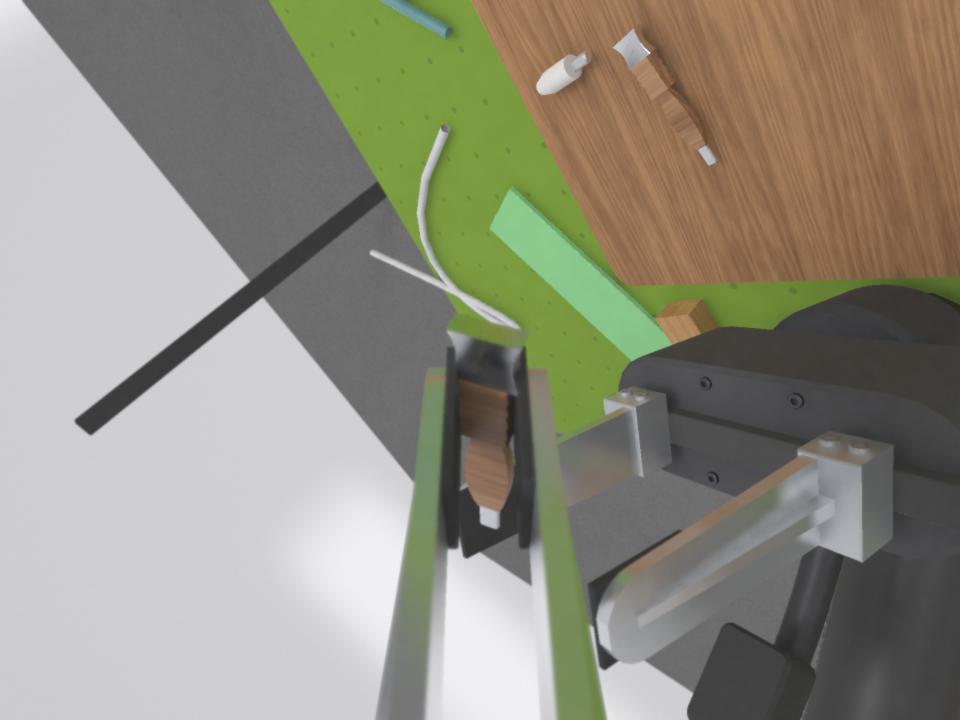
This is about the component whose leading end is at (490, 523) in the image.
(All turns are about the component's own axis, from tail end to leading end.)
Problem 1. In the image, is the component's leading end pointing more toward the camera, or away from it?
away
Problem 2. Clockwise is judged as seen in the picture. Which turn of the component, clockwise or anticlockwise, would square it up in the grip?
anticlockwise
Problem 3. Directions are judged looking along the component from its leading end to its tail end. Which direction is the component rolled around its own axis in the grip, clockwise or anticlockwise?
anticlockwise
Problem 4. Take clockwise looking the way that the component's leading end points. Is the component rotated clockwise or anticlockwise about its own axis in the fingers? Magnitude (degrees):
clockwise, 21.9 degrees
